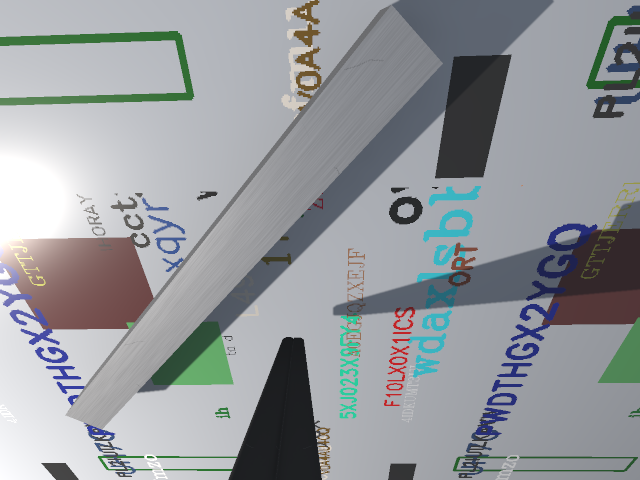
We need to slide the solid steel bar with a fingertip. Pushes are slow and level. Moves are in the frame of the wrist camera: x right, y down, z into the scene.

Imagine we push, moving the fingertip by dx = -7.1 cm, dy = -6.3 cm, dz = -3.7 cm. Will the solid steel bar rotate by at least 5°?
Yes.
